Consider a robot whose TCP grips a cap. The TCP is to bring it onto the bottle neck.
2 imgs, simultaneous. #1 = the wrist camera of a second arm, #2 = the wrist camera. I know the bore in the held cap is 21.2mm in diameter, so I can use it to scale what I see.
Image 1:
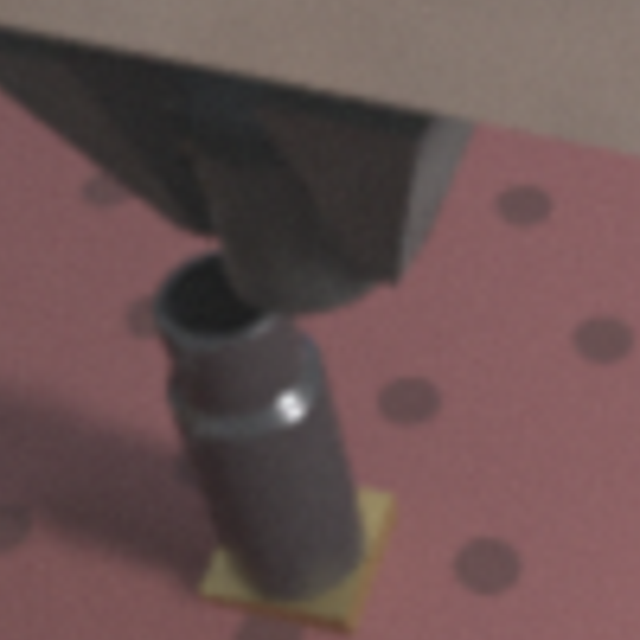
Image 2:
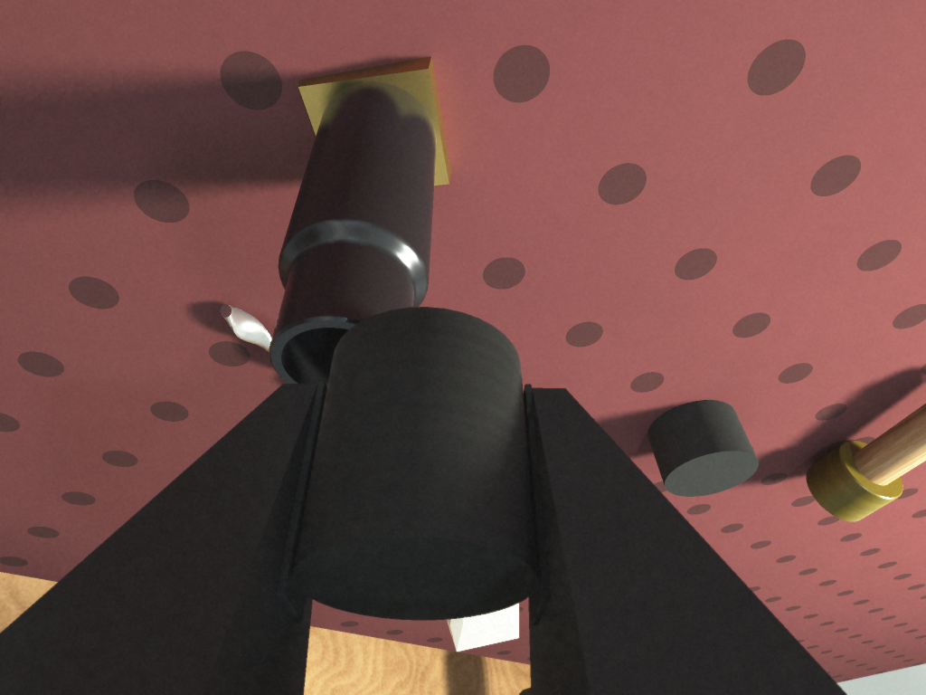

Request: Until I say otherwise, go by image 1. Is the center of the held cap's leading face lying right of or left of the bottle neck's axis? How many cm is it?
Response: right, 1.45 cm

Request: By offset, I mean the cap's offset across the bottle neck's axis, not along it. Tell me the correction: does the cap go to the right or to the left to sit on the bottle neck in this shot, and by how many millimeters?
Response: To the left, 14.5 millimeters

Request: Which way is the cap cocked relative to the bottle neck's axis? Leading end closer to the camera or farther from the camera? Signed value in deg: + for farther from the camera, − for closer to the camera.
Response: 0.0
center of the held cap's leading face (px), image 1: (312, 253)
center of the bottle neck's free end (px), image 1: (218, 294)
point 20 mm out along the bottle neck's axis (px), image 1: (187, 193)
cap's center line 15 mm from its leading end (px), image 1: (293, 175)
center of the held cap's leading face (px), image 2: (427, 370)
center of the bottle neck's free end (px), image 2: (339, 365)
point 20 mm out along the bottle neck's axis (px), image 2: (316, 492)
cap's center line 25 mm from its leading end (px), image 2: (417, 561)
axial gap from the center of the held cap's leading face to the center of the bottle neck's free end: 0.59 cm
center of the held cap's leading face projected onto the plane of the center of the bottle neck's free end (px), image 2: (429, 336)
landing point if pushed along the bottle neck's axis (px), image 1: (319, 282)
